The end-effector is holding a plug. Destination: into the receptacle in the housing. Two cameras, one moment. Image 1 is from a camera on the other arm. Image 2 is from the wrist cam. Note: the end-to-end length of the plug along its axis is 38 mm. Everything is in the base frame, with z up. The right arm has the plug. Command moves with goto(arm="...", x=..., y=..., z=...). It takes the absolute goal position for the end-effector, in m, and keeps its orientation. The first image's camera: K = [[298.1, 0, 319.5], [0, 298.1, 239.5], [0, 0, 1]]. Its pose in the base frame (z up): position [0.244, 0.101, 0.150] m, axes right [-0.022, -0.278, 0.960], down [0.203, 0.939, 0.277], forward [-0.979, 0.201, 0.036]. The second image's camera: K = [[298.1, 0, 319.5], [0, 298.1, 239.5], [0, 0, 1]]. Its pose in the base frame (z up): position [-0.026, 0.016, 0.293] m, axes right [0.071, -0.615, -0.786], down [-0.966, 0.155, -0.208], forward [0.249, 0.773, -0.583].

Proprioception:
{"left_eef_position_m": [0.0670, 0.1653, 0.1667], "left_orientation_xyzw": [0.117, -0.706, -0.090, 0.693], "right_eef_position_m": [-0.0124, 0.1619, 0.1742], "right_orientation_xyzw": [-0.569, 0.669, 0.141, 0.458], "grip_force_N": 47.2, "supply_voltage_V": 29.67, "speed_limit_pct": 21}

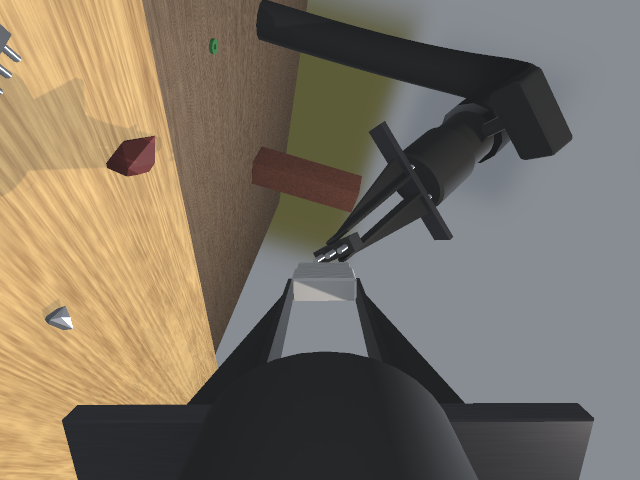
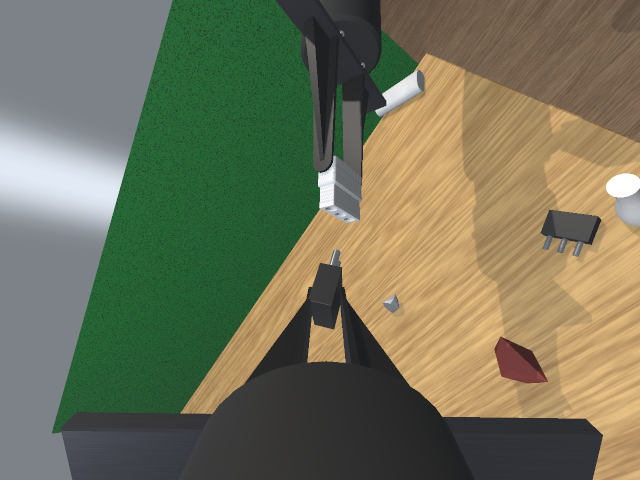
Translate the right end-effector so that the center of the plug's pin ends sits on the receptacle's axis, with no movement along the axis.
goto(arm="right", x=-0.0124, y=0.1625, z=0.1714)
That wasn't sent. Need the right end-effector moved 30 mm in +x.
goto(arm="right", x=0.0176, y=0.1619, z=0.1742)
